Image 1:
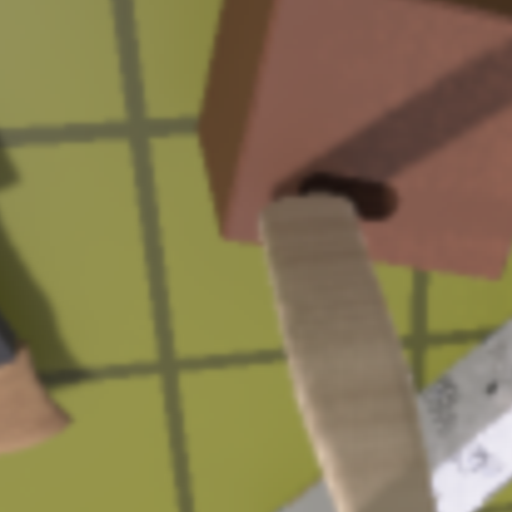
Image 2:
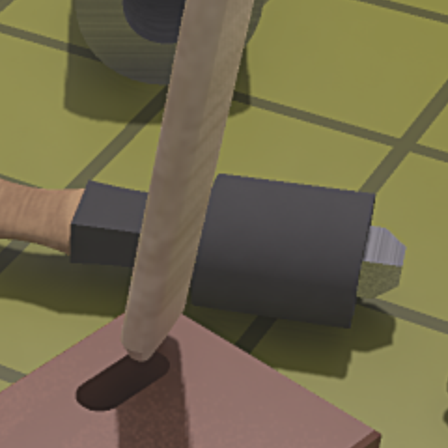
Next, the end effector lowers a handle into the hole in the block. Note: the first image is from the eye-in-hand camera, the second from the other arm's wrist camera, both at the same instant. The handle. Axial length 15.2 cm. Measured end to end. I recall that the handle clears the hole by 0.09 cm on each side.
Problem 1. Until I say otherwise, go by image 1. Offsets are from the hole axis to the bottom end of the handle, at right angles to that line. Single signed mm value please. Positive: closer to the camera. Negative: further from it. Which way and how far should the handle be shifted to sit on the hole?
-2.1
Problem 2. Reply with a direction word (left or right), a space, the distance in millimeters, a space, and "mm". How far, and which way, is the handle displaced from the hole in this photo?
left 7.3 mm
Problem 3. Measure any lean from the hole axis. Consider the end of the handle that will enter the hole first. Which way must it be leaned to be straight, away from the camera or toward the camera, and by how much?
Toward the camera, 6°
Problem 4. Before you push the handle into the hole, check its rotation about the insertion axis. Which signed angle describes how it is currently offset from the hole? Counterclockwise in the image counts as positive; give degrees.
+18°
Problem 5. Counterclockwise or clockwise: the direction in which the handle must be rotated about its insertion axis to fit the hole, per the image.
clockwise
